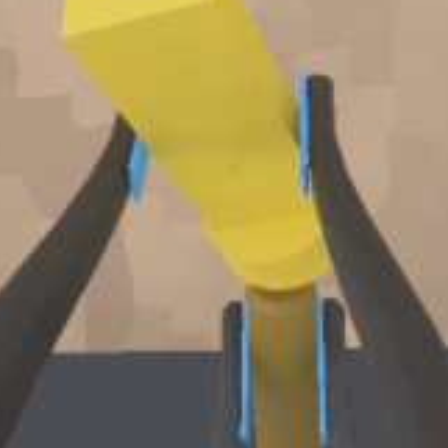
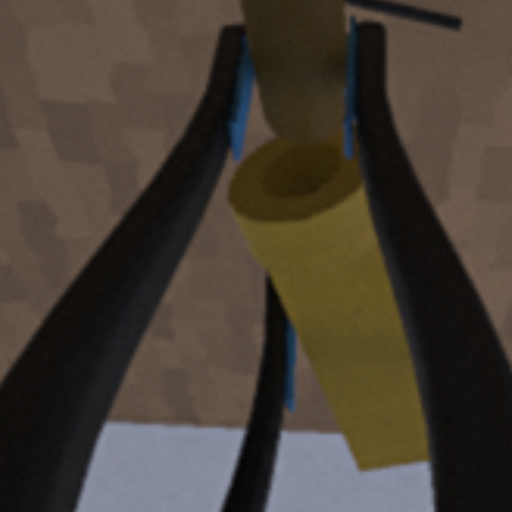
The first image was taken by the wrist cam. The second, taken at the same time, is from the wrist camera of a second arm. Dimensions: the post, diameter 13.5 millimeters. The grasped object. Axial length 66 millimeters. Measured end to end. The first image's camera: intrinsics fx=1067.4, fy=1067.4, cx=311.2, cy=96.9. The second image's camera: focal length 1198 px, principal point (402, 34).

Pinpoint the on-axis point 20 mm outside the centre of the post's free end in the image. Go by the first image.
(275, 198)

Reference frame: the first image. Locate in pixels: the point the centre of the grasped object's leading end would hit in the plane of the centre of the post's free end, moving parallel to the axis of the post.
(292, 290)

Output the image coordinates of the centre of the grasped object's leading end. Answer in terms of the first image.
(288, 223)

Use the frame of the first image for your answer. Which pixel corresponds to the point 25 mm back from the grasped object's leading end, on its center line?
(242, 152)

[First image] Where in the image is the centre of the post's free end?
(280, 285)

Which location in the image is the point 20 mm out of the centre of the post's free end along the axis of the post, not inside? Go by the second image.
(318, 174)

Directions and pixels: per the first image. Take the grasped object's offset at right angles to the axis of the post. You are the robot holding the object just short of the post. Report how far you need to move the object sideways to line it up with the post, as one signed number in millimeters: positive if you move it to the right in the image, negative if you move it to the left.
-2.1 mm

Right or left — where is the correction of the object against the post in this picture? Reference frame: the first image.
Left

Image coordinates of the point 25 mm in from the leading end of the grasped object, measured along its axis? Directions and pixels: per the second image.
(348, 282)

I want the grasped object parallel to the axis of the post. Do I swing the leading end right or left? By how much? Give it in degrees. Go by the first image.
16° left

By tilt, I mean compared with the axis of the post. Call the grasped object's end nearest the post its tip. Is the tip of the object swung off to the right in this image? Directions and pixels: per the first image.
Yes.

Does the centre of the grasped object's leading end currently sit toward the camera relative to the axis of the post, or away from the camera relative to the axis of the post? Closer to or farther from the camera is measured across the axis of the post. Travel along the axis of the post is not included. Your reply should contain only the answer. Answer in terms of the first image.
toward

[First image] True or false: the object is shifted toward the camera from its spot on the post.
True

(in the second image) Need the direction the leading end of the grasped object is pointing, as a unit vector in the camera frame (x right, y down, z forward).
[-0.28, -0.83, -0.49]

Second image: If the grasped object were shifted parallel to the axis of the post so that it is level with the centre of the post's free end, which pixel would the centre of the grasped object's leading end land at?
(293, 119)

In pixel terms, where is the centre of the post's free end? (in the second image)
(308, 110)

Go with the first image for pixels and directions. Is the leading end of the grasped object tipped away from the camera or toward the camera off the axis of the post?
away

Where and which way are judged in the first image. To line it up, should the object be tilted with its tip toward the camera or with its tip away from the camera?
Tilt it 24° with its tip toward the camera.

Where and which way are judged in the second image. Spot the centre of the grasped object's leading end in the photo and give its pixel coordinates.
(302, 169)
